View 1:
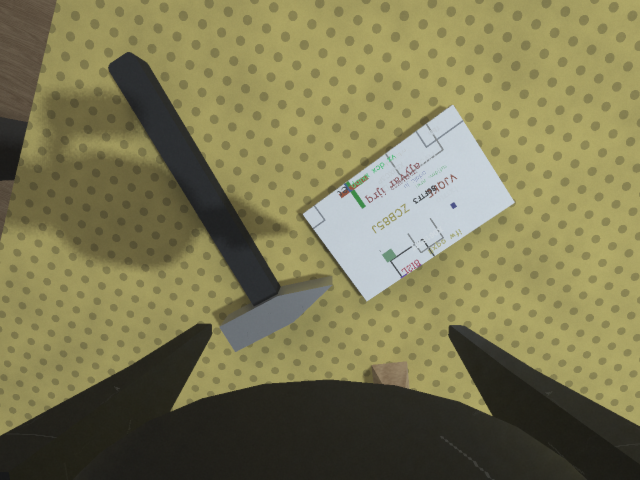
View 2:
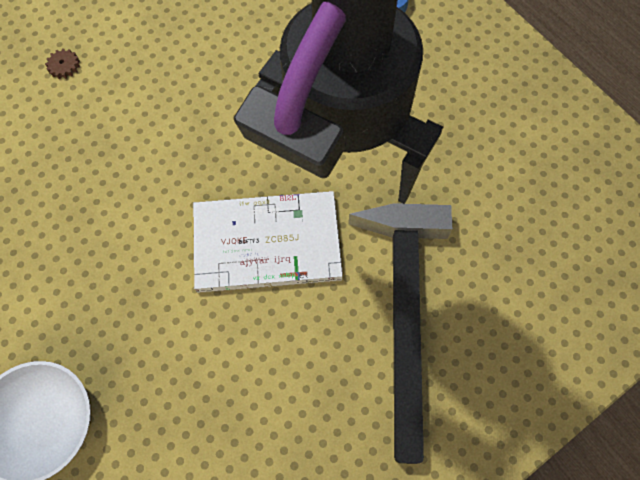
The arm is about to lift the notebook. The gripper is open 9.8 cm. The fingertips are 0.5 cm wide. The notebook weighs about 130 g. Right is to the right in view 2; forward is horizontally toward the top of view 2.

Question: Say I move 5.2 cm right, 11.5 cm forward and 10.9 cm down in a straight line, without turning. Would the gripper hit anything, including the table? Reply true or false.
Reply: false
